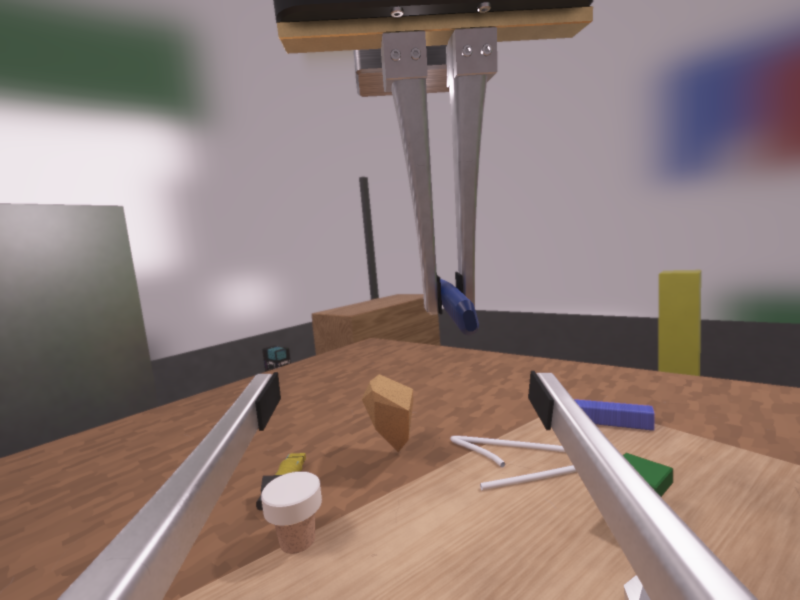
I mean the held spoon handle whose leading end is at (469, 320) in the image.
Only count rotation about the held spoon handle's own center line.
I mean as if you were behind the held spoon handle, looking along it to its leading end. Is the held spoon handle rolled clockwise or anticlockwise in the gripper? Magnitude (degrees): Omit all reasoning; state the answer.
11.5 deg clockwise
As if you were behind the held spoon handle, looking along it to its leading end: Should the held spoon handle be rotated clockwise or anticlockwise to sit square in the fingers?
Anticlockwise
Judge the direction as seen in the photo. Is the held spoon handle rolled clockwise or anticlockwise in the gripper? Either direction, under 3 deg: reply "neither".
Anticlockwise
